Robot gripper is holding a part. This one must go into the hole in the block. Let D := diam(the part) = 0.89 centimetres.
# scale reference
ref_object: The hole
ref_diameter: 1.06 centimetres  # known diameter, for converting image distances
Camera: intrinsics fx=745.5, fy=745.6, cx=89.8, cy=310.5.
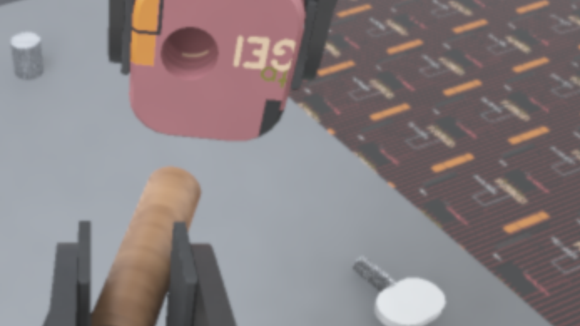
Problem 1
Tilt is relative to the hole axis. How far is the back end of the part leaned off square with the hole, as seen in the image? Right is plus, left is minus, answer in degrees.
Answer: -9°
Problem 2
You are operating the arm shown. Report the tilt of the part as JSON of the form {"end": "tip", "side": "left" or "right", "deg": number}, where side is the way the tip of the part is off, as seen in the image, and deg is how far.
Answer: {"end": "tip", "side": "right", "deg": 9}
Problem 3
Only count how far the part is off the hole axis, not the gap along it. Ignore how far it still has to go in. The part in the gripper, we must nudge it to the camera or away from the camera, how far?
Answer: To the camera, 5.9 mm.
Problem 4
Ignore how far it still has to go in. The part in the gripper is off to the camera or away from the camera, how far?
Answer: Away from the camera, 5.9 mm.
